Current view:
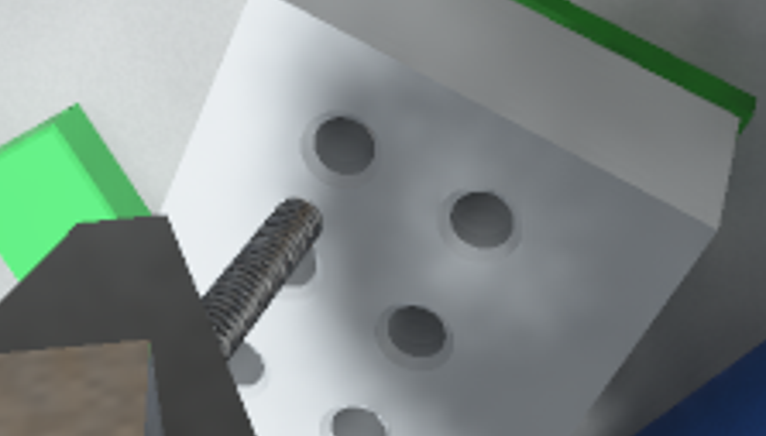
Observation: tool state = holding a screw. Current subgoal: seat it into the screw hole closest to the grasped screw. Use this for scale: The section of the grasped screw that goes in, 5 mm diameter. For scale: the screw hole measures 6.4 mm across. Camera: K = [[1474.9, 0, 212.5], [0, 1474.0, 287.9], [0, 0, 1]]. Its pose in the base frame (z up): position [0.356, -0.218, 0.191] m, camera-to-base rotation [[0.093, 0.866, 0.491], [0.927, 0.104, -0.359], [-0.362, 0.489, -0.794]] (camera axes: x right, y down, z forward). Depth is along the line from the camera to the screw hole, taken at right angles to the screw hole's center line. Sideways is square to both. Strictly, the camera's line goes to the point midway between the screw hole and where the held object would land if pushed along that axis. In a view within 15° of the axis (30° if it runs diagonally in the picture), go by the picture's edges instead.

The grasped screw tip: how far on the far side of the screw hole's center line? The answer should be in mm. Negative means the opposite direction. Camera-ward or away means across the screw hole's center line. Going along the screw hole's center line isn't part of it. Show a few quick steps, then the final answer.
Tip at (299, 219), screw hole at (341, 151)
Gap along the axis ≈ 14.1 mm
Pushed straight in, it lands at (343, 156)
Its miss has a component of 3.0 px to the far side
Scale that way ≈ 8.63 px/mm
Offset = 3.0 / 8.63 = 0.3 mm
Final answer: 0.3
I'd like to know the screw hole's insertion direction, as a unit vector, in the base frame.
[0.00, 0.00, -1.00]
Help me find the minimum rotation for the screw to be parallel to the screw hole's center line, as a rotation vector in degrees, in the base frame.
[-1, 1, 0]
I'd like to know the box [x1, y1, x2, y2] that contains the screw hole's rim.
[310, 121, 371, 179]
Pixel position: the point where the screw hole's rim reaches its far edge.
(325, 173)
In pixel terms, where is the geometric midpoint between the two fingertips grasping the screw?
(148, 382)
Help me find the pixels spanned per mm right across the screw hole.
9.9
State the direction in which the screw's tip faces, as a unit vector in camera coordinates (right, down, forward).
[0.38, -0.46, 0.80]
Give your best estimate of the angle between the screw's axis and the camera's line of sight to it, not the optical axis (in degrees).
33 degrees
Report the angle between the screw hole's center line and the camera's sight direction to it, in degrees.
30 degrees
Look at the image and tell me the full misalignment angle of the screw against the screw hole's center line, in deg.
2 degrees
